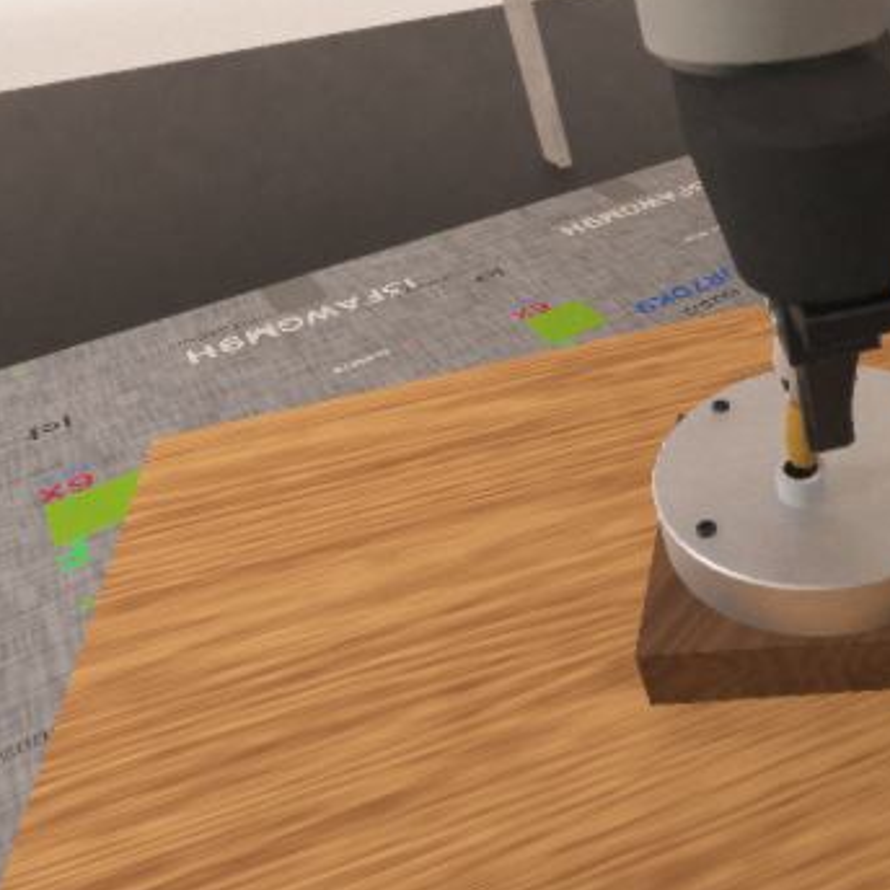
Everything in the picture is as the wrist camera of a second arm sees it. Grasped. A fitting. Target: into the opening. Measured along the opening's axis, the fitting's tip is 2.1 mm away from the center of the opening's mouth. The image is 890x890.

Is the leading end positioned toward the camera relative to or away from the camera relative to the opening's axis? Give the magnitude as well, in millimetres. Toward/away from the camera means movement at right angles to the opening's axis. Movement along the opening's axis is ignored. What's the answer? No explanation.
1.3 mm away
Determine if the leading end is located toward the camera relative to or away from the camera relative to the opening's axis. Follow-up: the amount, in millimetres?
1.3 mm away
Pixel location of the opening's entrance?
[800, 467]
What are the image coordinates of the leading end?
[802, 458]
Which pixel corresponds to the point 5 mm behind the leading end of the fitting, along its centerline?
[804, 445]
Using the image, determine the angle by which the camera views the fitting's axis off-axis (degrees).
46
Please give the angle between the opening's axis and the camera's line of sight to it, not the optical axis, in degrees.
49
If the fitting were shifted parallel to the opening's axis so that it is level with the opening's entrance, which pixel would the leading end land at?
[803, 464]
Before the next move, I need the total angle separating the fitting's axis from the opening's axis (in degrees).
9
